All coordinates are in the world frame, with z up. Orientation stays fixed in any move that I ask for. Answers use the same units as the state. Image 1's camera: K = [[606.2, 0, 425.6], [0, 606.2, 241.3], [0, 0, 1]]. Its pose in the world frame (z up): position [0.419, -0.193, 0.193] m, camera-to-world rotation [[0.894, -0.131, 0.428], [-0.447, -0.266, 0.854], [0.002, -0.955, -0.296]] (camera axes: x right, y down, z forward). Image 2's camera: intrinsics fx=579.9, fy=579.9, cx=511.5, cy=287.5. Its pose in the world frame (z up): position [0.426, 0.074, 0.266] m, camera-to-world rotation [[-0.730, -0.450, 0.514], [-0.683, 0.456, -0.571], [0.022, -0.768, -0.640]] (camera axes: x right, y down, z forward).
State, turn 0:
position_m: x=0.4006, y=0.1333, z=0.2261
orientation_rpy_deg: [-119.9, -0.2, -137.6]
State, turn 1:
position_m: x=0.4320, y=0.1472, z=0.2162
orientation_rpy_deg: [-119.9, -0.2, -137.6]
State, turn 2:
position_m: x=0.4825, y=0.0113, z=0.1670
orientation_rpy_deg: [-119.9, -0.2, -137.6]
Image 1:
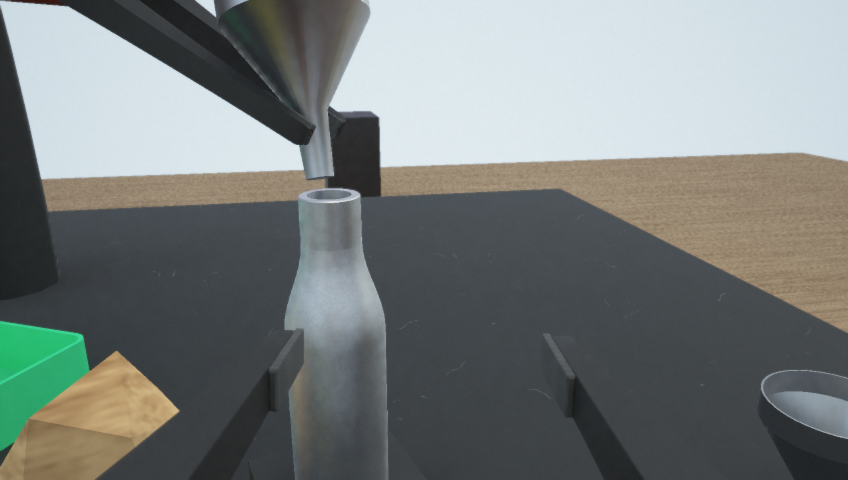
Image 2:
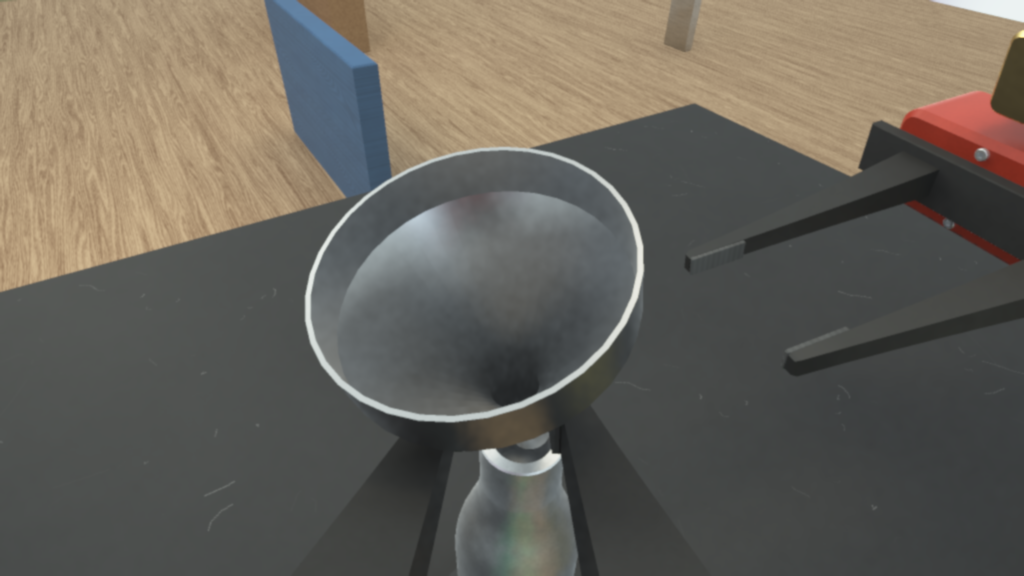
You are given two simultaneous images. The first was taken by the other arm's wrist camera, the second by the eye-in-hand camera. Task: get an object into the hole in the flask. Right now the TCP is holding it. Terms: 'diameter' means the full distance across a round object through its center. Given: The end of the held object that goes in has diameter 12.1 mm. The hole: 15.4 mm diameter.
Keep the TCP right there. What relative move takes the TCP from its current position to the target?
x=0.0000, y=0.0000, z=0.0000
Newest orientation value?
[-119.9, -0.2, -137.6]
